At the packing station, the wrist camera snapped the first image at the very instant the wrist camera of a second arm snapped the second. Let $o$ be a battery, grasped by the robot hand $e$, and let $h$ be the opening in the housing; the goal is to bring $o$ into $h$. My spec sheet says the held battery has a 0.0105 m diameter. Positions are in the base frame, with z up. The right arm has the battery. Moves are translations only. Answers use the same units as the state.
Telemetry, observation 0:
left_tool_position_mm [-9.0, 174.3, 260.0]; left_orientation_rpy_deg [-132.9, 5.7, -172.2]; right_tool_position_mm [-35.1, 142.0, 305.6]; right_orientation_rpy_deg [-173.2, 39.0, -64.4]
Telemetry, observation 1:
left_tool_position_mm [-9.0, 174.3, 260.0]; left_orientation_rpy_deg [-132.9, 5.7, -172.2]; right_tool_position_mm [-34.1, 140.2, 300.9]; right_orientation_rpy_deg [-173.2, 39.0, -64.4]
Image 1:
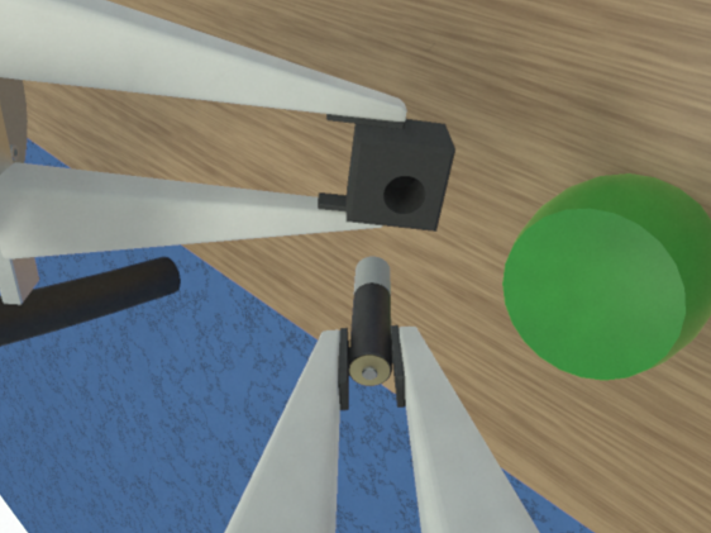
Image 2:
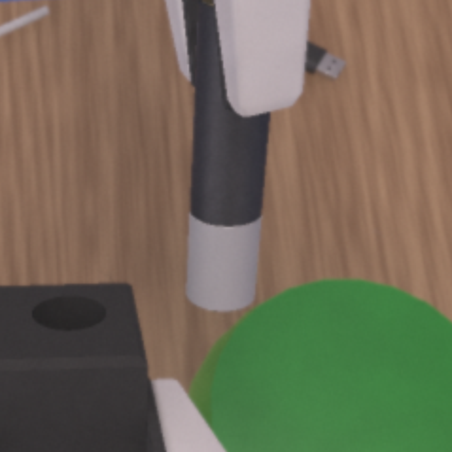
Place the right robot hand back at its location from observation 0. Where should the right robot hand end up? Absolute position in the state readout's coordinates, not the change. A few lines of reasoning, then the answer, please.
Now at [-34.1, 140.2, 300.9]
Move by [-1.0, 1.8, 4.7]
x: -34.1 - 1.0 = -35.1
y: 140.2 + 1.8 = 142.0
z: 300.9 + 4.7 = 305.6
Final answer: [-35.1, 142.0, 305.6]

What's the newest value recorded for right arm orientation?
[-173.2, 39.0, -64.4]

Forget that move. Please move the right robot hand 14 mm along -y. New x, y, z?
[-34.1, 126.2, 300.9]
